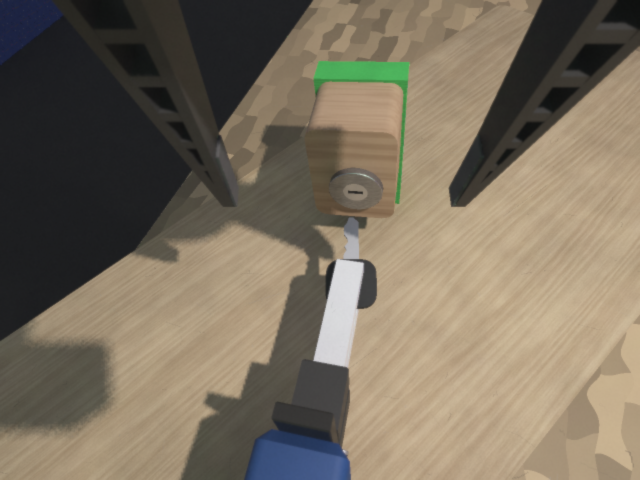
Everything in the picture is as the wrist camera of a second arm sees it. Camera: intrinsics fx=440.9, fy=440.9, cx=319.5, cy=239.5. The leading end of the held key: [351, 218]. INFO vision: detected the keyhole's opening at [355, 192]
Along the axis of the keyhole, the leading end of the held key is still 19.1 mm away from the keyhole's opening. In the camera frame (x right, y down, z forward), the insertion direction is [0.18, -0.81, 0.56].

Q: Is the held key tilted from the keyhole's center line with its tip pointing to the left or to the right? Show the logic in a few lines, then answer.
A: Tip at [351, 218]
20 mm back along its center line: [351, 251]
If it were straight, that would be at [345, 248]
The difference has a component of 5.8 px to the right
At about 1.9 px/mm, that's 5.8 / 1.9 = 3.1 mm
Its tail end leans asin(3.1 / 20) = 9° that way, so its tip points to the left
=> Left
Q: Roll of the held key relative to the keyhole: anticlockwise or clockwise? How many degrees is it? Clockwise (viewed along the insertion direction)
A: 2° clockwise
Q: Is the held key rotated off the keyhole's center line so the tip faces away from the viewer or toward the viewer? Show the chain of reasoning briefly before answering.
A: Tip at [351, 218]
20 mm back along its center line: [351, 251]
If it were straight, that would be at [345, 248]
The difference has a component of 2.9 px away from the viewer
At about 1.05 px/mm, that's 2.9 / 1.05 = 2.8 mm
Its tail end leans asin(2.8 / 20) = 8° that way, so its tip points toward the viewer
=> Toward
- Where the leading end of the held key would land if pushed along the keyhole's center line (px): [355, 192]
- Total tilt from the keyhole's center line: 12°
